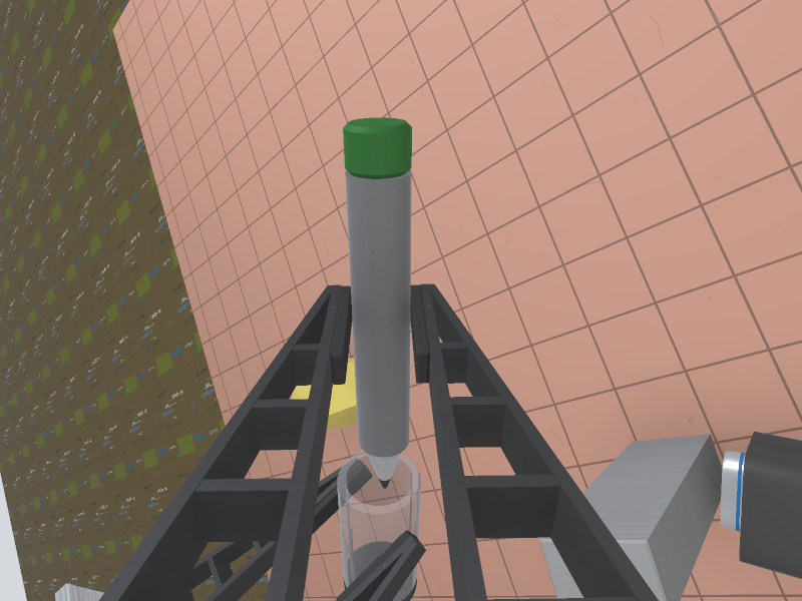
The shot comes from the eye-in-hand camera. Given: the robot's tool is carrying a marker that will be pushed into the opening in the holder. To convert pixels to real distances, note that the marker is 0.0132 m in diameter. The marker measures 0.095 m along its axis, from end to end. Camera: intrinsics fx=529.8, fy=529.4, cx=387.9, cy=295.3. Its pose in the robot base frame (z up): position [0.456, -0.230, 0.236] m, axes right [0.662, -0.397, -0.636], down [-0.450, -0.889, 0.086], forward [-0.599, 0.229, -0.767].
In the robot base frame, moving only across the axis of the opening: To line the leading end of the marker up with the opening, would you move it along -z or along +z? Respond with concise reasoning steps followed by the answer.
Move right ≈ -1.6 mm, along [0.66, -0.38, -0.65]
Move to the far side ≈ 13.4 mm, along [-0.32, 0.63, -0.70]
z: -1.6 × -0.65 + 13.4 × -0.7 = -8.3 mm
Answer: -z
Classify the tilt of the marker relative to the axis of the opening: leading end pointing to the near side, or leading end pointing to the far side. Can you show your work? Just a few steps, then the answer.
If it were straight, the marker would be seen about 42° from end-on
It's seen about 43° from end-on
Its rear end leans 43 - 42 = 1° to the far side, so its leading end points to the near side
Answer: Near side
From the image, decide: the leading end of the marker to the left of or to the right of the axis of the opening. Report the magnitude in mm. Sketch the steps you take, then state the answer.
Leading end at (384, 486), opening at (379, 478)
Gap along the axis ≈ 11.4 mm
Pushed straight in, it lands at (385, 515)
Its miss has a component of 5.6 px right
Scale that way ≈ 3.42 px/mm
Offset = 5.6 / 3.42 = 1.6 mm
Answer: 1.6 mm right
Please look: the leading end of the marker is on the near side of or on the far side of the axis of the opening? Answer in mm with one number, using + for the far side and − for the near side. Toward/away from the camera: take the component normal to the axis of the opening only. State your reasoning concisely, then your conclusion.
Leading end at (384, 486), opening at (379, 478)
Gap along the axis ≈ 11.4 mm
Pushed straight in, it lands at (385, 515)
Its miss has a component of 37.0 px to the near side
Scale that way ≈ 2.77 px/mm
Offset = 37.0 / 2.77 = 13.4 mm
Answer: -13.4
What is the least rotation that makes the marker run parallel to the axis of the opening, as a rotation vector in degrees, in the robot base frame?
[1, 0, -2]
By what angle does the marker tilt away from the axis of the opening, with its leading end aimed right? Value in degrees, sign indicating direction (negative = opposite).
1
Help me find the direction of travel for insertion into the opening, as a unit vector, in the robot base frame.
[-0.68, -0.67, -0.29]
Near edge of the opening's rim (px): (379, 505)
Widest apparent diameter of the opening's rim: 67 px
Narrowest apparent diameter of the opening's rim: 52 px
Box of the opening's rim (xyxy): [345, 453, 412, 505]
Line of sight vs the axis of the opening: 42°
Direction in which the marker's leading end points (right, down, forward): [0.01, 0.89, 0.45]
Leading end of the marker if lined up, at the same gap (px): (378, 450)
